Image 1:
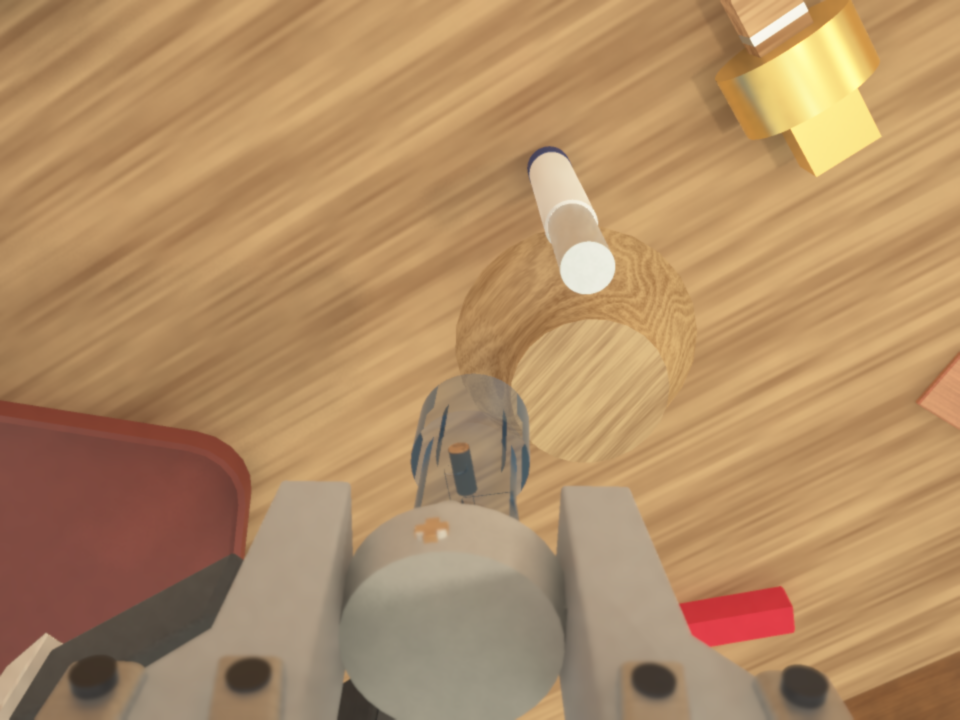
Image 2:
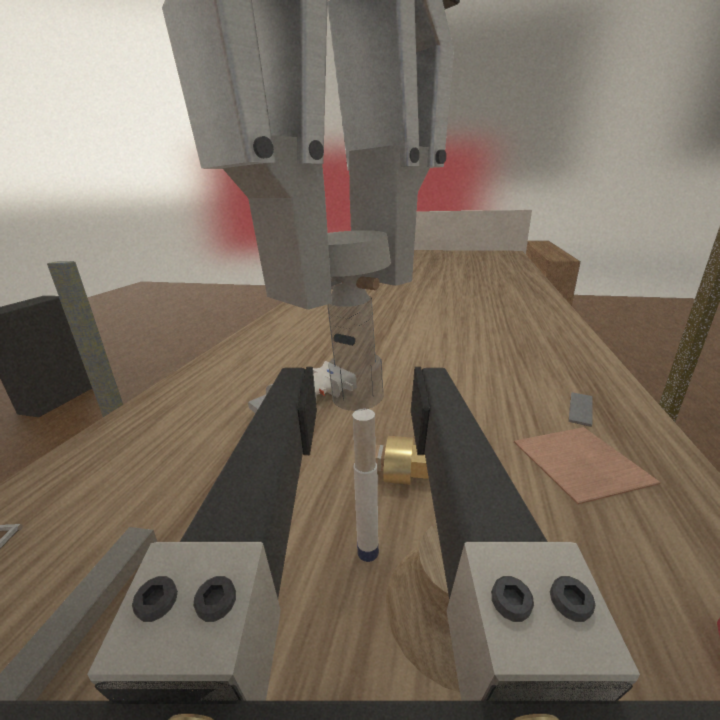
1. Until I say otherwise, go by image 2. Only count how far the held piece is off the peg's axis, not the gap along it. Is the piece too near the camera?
Yes
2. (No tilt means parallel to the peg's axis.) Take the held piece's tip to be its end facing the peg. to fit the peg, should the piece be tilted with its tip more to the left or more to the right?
left
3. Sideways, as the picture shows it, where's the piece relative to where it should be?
Too far left
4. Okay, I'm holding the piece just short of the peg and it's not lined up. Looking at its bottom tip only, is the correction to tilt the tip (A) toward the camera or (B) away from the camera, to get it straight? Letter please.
A
